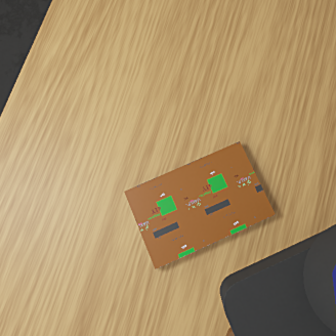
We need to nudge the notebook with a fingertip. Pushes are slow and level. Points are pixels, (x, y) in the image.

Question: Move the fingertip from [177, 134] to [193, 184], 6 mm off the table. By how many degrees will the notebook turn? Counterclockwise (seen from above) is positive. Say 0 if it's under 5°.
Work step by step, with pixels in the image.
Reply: In the image, it goes mostly down.
The center of mass is at [199, 203].
The push's line passes through the center of mass.
Pushing down, through the center of mass, slides it with almost no turn.
Answer: 0
